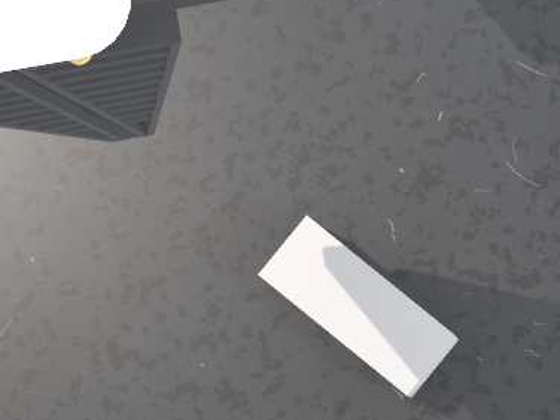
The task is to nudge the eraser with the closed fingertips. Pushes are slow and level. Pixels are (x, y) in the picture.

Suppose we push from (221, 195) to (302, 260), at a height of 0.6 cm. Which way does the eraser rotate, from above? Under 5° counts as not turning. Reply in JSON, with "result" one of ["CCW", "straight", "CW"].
{"result": "straight"}
